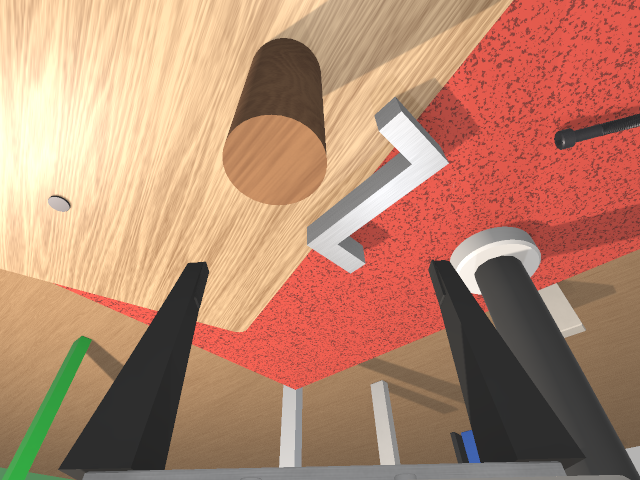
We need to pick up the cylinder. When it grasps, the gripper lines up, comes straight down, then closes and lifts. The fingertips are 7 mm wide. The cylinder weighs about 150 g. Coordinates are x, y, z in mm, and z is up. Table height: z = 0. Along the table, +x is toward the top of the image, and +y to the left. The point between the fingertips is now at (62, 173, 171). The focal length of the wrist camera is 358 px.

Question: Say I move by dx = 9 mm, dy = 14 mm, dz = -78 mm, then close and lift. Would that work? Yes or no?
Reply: Yes
